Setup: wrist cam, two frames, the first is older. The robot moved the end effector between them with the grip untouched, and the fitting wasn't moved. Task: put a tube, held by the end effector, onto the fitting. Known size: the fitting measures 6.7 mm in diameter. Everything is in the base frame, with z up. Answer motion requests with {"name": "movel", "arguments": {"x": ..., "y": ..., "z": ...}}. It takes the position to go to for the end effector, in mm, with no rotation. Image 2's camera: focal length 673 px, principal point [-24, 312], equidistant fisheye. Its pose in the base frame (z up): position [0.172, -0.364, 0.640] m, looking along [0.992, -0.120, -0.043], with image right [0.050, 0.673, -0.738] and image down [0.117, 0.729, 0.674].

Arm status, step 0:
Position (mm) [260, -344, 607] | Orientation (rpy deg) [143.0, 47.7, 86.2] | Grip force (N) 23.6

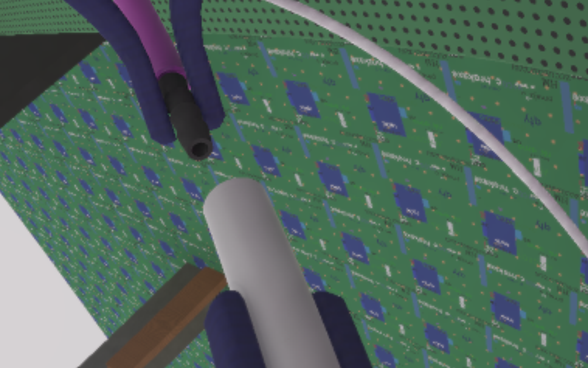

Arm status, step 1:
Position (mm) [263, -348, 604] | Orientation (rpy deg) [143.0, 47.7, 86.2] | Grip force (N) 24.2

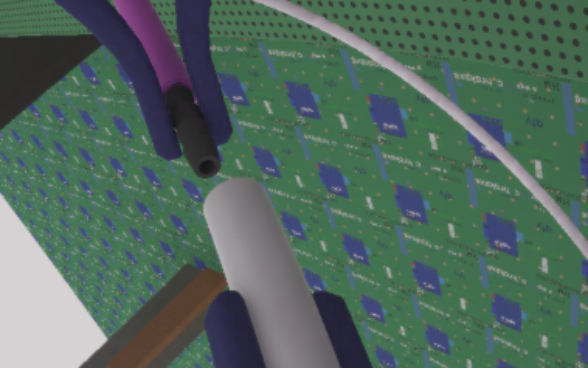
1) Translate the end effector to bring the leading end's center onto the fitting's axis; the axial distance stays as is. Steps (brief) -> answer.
Now at [263, -348, 604]
Move by [3, 1, 2]
x: 263 + 3 = 266
y: -348 + 1 = -347
z: 604 + 2 = 606
So: {"name": "movel", "arguments": {"x": 266, "y": -347, "z": 606}}

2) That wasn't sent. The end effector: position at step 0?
[260, -344, 607]
